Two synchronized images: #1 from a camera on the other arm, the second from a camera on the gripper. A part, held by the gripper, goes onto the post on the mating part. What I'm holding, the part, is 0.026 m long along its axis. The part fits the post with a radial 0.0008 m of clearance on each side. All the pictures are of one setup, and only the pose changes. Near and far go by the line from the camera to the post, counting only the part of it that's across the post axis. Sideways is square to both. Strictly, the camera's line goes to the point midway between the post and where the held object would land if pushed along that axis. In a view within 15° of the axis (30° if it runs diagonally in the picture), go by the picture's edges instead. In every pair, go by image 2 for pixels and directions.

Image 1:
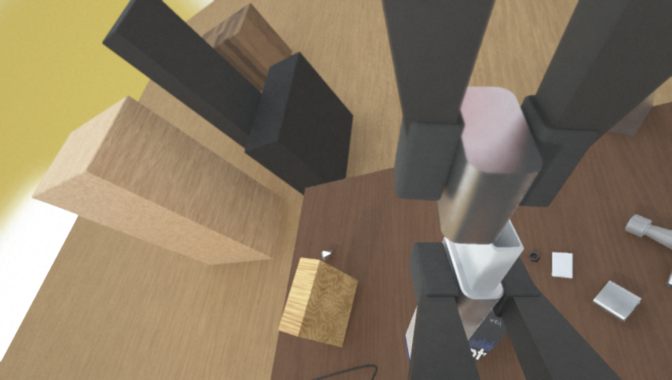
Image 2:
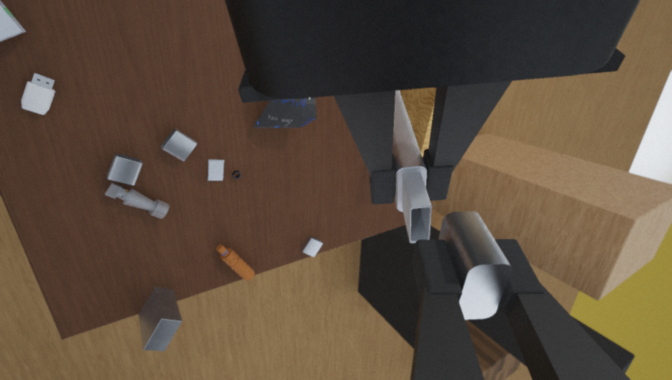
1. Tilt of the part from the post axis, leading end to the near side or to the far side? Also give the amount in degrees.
4° to the far side

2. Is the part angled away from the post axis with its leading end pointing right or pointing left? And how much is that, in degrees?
4° left
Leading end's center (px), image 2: (455, 238)
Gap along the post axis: 0.0089 m

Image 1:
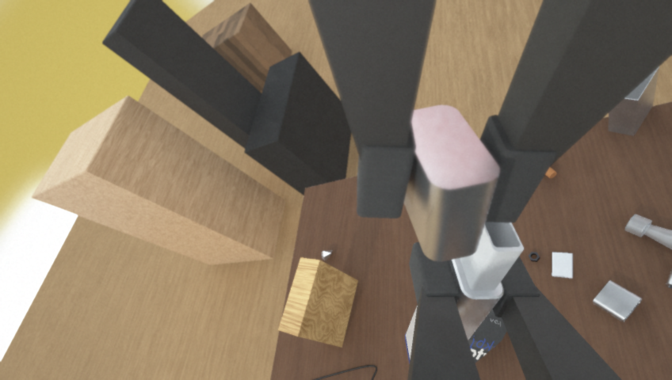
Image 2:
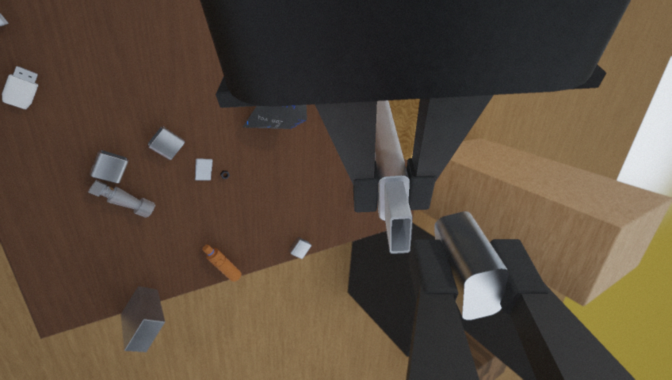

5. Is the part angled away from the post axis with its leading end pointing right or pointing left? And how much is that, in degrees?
8° left
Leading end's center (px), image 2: (452, 237)
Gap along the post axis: 0.0052 m

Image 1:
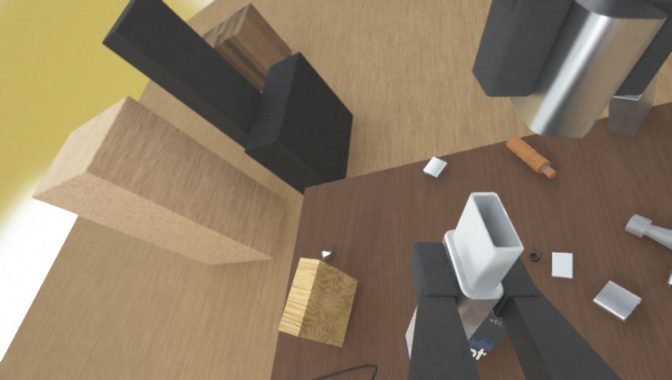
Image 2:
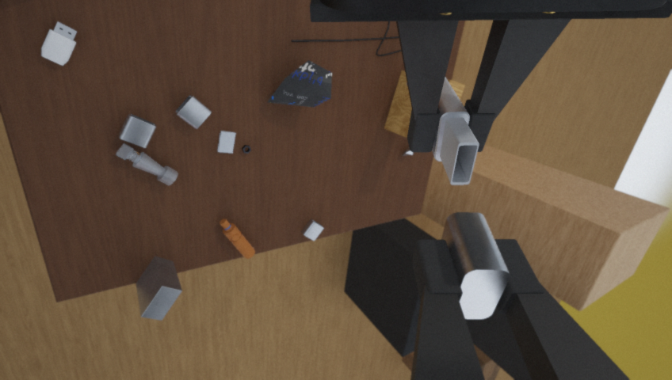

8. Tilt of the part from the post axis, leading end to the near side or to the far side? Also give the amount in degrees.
1° to the far side

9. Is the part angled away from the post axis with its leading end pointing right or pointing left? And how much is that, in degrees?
1° right

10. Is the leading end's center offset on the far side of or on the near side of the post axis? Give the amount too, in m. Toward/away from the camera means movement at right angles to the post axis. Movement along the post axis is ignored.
0.0099 m to the far side
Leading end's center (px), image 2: (459, 237)
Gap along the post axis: 0.0284 m

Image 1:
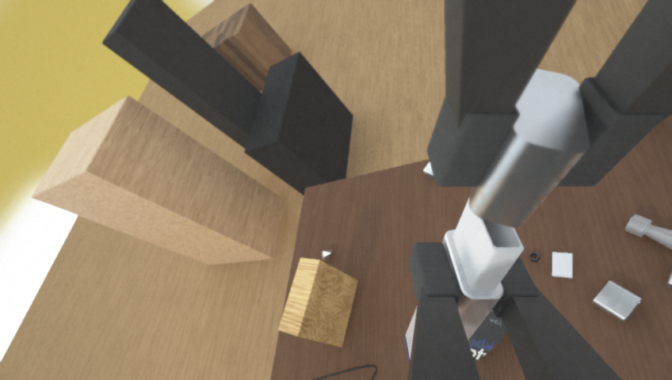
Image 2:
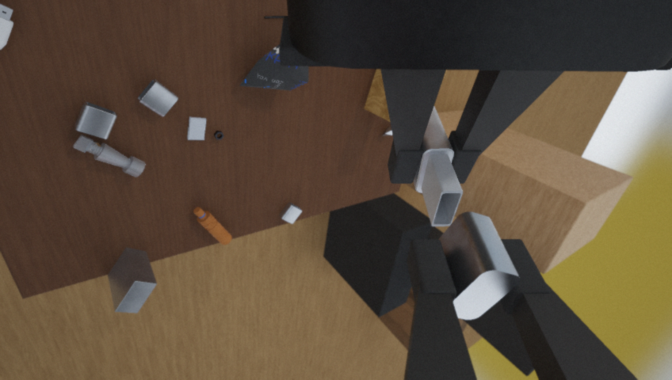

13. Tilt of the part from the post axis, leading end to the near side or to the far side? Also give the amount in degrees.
6° to the far side

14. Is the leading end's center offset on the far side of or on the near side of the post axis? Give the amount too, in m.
0.0037 m to the far side
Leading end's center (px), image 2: (458, 237)
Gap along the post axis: 0.0118 m

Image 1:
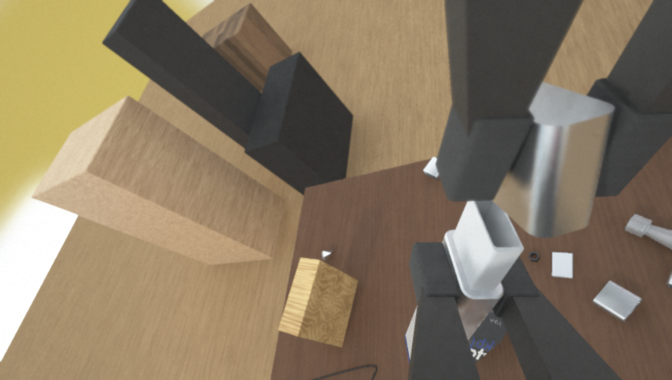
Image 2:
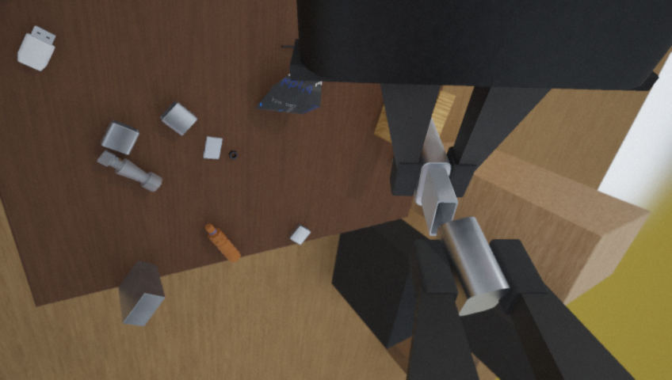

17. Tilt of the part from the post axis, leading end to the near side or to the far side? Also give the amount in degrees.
18° to the near side

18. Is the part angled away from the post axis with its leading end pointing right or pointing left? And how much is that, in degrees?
6° left

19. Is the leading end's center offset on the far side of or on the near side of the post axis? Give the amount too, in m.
0.0055 m to the near side
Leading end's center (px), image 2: (452, 235)
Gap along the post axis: 0.0144 m
